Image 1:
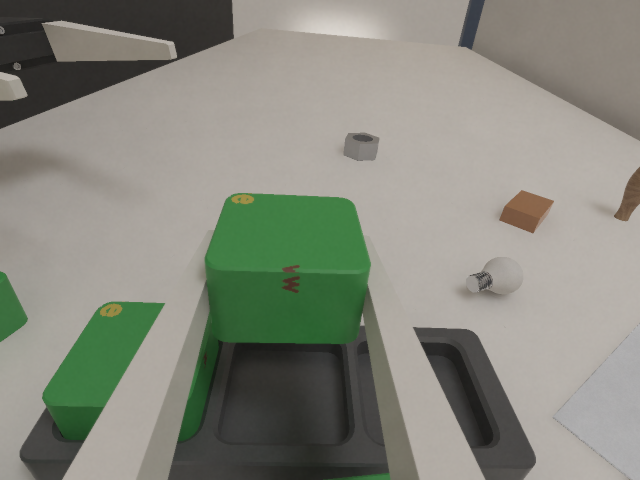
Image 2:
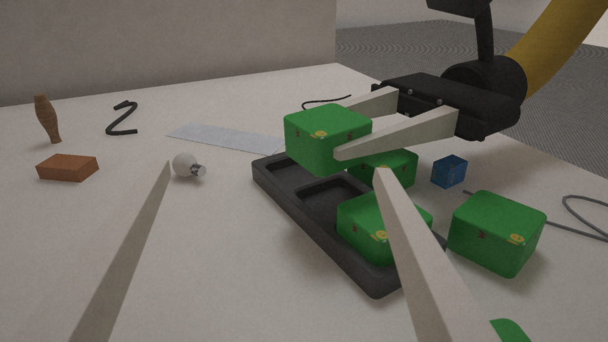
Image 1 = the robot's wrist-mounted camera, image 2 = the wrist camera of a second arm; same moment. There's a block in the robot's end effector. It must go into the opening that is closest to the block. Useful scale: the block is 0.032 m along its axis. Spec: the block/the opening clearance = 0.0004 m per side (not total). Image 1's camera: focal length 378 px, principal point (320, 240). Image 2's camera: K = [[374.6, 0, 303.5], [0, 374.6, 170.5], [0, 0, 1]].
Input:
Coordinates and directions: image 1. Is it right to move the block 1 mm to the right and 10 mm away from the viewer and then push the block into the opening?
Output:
No. That move goes the wrong way. Move the block 1 mm to the right and 10 mm toward the viewer. Then push it straight in.
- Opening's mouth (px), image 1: (286, 380)
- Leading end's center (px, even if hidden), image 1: (287, 294)
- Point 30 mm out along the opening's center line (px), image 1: (288, 334)
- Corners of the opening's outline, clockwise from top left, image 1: (236, 333), (341, 336), (351, 441), (214, 439)
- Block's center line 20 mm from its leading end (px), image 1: (289, 254)
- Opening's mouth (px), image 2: (334, 195)
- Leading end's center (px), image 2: (327, 155)
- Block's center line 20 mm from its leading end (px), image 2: (327, 133)
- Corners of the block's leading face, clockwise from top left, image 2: (284, 153), (333, 136), (372, 159), (319, 179)
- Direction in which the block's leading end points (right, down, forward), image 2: [0.03, 0.86, 0.51]
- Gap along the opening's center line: 42 mm
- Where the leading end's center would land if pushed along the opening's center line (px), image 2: (326, 199)
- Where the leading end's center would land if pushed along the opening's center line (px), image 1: (285, 362)
